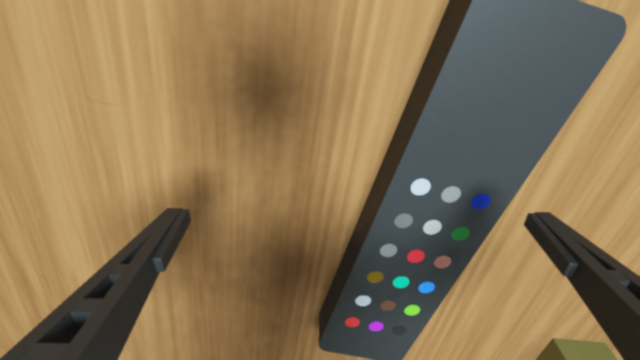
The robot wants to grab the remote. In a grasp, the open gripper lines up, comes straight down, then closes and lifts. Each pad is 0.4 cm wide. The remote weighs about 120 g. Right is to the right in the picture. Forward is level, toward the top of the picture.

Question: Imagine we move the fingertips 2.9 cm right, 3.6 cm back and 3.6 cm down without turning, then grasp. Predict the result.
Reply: It's held firmly, and lifts cleanly.

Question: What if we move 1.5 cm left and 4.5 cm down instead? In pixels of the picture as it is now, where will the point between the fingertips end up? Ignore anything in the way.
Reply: [311, 146]

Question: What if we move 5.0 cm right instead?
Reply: [534, 217]

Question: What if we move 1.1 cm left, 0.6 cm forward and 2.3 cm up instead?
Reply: [316, 256]
